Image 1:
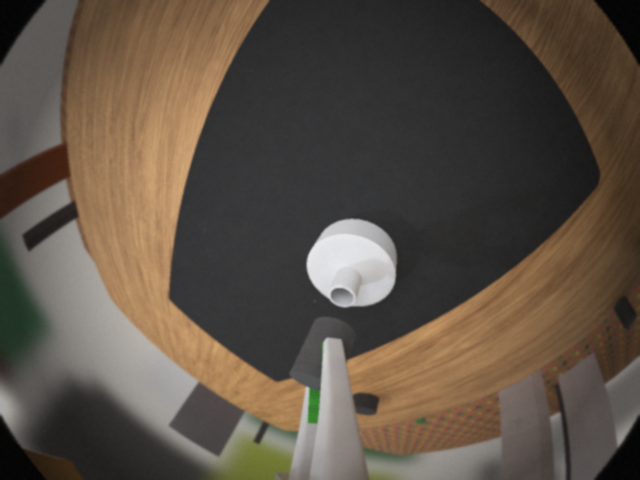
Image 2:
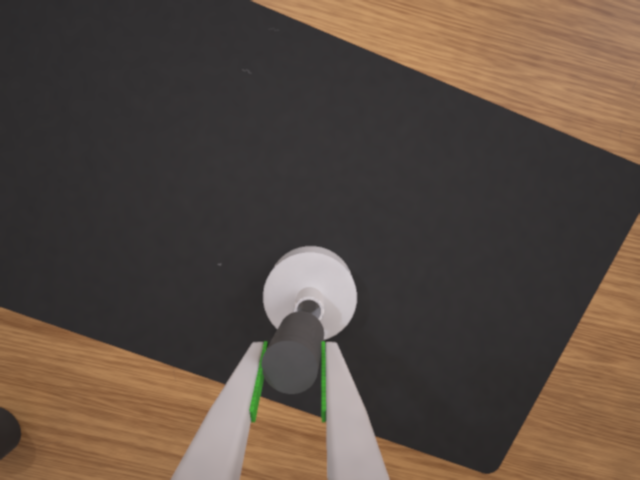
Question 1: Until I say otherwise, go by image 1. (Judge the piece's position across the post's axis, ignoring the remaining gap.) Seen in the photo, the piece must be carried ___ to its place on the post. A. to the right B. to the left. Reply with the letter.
B
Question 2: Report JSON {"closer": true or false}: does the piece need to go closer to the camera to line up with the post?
{"closer": true}
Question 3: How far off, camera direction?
2.6 mm too far from the camera.
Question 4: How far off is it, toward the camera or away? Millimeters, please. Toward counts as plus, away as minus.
-2.6 mm
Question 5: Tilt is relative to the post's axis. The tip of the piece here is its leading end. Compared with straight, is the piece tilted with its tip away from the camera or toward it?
It's tilted with its tip toward the camera.
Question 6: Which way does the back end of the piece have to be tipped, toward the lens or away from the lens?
Toward the lens
